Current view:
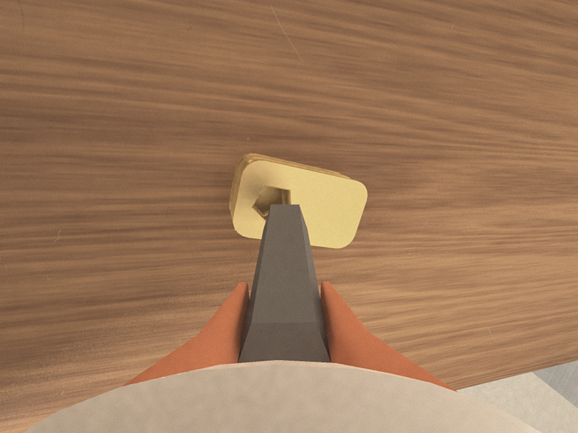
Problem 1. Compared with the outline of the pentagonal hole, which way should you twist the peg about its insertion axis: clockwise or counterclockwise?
Twist it clockwise.
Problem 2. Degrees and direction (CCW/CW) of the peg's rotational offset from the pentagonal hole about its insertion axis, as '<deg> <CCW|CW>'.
15.0 CCW
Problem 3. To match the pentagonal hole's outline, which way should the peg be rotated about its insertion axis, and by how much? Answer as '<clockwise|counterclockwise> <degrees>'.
clockwise 15.0
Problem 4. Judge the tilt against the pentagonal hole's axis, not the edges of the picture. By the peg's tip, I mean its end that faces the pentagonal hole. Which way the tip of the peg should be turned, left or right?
It should be turned to the left.
